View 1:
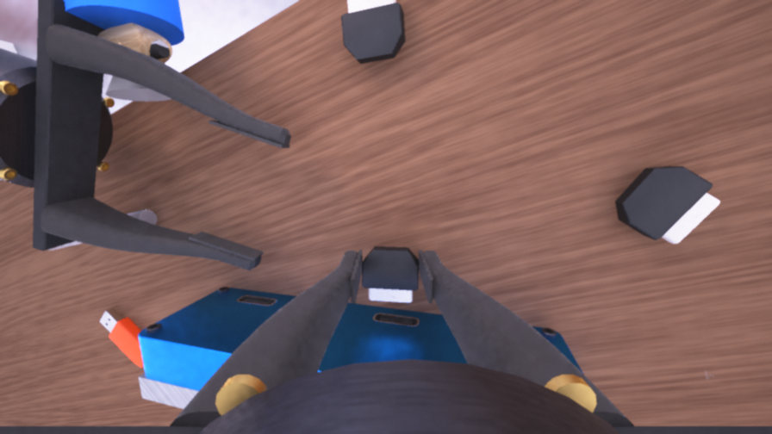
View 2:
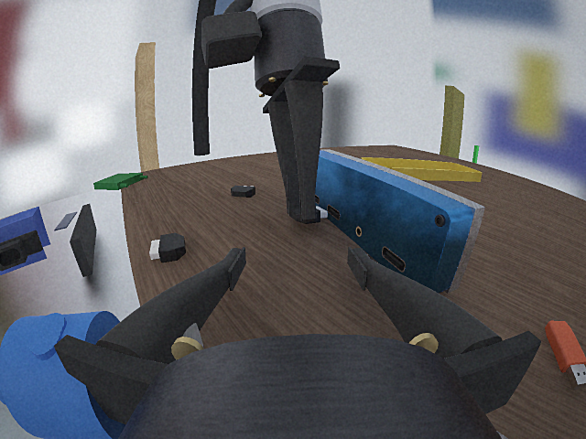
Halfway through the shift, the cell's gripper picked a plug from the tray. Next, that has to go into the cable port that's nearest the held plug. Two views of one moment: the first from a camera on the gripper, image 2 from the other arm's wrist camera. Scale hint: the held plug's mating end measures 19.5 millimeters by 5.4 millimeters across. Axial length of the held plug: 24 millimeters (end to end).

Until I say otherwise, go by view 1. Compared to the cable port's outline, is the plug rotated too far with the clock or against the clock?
against
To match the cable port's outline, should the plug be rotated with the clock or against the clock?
with
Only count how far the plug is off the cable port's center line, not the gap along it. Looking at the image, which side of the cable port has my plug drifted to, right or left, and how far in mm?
Left, 3 mm
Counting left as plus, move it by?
-3 mm
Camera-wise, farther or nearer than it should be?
Nearer
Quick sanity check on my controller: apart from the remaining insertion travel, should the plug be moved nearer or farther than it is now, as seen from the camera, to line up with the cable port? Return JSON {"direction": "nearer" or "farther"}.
{"direction": "farther"}
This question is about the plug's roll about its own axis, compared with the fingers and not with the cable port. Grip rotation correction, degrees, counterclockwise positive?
+7°
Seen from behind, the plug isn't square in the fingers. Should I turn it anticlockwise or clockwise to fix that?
anticlockwise
